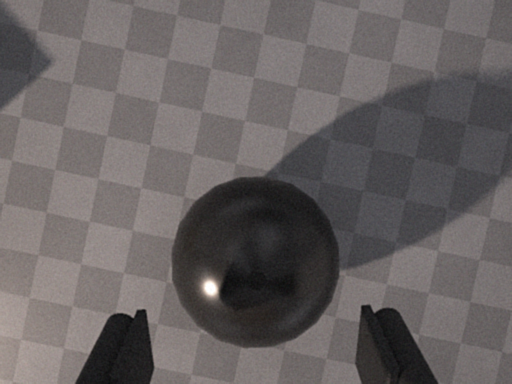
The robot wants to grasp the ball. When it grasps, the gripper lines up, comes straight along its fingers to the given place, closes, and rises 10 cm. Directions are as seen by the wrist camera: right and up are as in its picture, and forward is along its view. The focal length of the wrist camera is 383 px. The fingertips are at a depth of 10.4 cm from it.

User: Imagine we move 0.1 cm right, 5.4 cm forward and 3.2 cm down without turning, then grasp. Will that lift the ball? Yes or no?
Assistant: No

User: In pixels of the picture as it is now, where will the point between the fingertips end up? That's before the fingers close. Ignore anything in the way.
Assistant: (258, 364)

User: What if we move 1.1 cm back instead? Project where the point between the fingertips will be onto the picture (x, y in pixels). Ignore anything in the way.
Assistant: (254, 354)

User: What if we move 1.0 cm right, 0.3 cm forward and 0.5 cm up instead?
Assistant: (290, 315)
